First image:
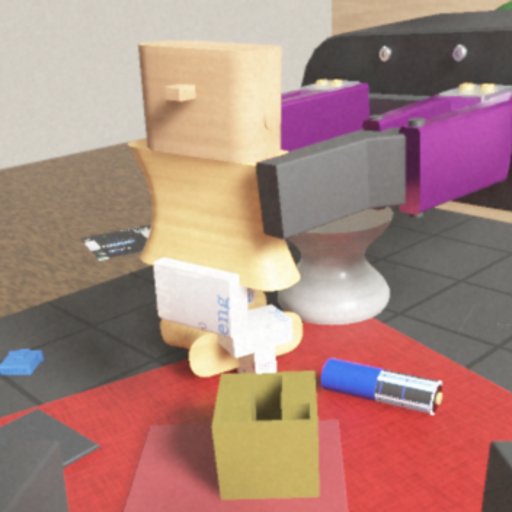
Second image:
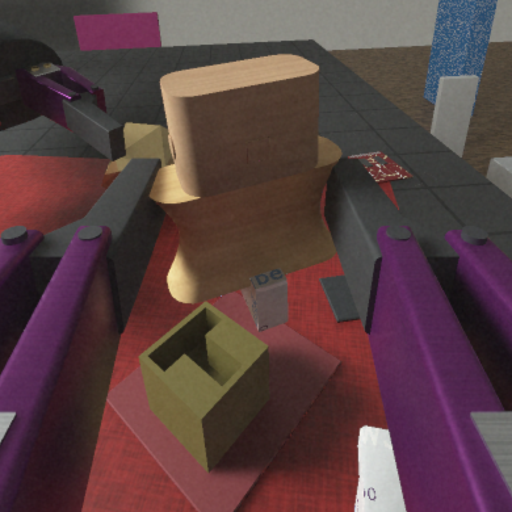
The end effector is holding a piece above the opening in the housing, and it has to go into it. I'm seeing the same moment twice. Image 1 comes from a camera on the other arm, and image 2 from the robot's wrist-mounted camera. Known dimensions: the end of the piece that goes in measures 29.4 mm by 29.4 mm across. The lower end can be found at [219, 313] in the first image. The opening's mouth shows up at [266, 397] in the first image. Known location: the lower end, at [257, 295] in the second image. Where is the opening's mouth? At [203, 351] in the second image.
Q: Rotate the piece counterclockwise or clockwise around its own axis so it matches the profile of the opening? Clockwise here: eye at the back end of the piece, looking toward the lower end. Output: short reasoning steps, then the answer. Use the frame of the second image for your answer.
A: Across its lower end, its midline runs from [219, 308] to [293, 283]
Matched to the opening, that would run from [230, 322] to [281, 271]
So it's rolled about 29° clockwise
=> Counterclockwise
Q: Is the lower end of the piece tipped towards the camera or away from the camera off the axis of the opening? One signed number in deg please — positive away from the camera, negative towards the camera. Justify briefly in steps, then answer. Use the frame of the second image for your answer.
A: Lower end at [257, 295]
50 mm back along its center line: [247, 175]
If it were straight, that would be at [253, 170]
The difference has a component of 3.7 px towards the camera
At about 1.65 px/mm, that's 3.7 / 1.65 = 2.2 mm
Its back end leans asin(2.2 / 50) = 3° that way, so its lower end points away from the camera
=> 3
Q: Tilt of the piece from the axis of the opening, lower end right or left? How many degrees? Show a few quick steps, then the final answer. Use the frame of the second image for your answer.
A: Lower end at [257, 295]
50 mm back along its center line: [247, 175]
If it were straight, that would be at [253, 170]
The difference has a component of 6.8 px left
At about 3.35 px/mm, that's 6.8 / 3.35 = 2.0 mm
Its back end leans asin(2.0 / 50) = 2° that way, so its lower end points right
=> Right, 2 degrees
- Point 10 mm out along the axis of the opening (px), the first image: [264, 372]
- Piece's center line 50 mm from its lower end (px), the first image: [213, 162]
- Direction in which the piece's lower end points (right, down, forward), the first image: [-0.01, 0.84, 0.55]
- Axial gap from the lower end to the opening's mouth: 25.7 mm
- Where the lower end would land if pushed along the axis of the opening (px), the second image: [259, 345]
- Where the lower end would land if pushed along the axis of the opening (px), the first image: [226, 377]
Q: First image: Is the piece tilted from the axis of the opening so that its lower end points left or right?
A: Left
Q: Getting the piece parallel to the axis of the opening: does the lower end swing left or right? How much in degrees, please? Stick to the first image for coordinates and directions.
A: Right, 3 degrees
